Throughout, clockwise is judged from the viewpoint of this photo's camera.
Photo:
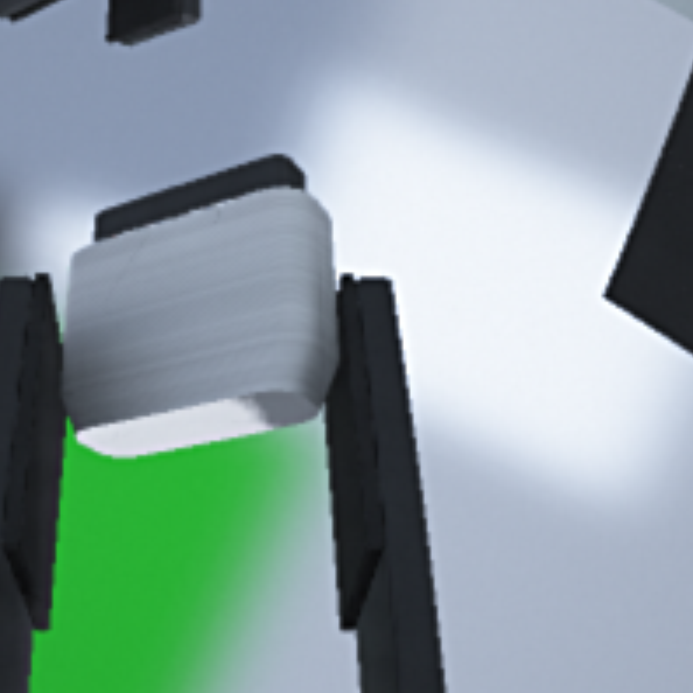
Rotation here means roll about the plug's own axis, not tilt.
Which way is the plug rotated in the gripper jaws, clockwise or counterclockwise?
Counterclockwise
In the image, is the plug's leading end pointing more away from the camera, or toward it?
Away
